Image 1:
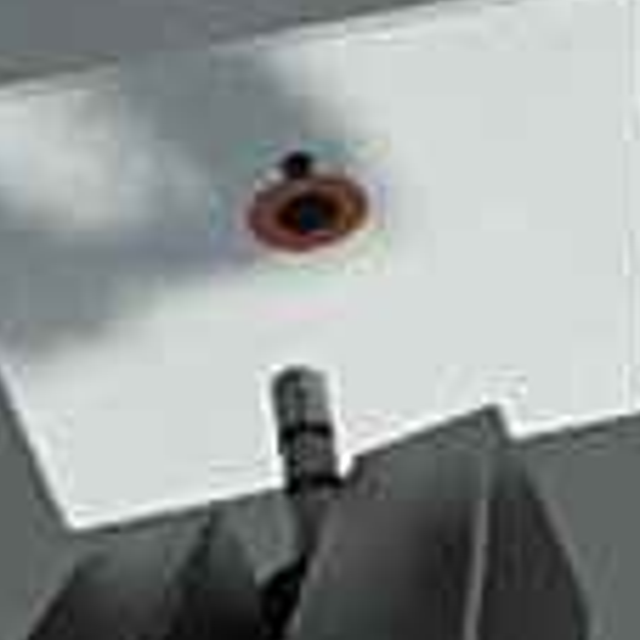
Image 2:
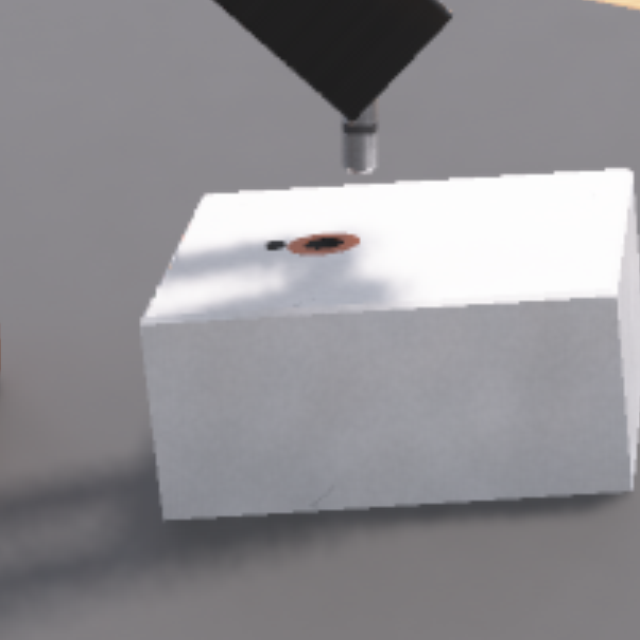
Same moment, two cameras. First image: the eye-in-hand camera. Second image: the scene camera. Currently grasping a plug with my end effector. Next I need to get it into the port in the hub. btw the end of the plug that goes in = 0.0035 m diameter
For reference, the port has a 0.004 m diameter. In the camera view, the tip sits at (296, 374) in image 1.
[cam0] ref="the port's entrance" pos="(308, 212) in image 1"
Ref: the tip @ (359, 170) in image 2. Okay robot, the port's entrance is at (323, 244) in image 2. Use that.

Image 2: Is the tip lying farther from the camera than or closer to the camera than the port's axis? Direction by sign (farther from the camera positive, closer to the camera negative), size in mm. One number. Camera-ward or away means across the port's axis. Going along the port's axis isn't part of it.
-3.3
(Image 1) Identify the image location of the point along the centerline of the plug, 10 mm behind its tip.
(320, 520)
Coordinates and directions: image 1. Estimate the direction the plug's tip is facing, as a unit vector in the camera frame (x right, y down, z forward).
[-0.19, -0.88, 0.43]
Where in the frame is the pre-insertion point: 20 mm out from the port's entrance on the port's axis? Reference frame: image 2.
(303, 52)
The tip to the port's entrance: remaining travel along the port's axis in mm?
8.3 mm
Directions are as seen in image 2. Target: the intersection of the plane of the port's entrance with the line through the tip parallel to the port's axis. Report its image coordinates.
(368, 249)
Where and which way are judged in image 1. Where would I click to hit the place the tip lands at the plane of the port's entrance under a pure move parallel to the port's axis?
(274, 268)
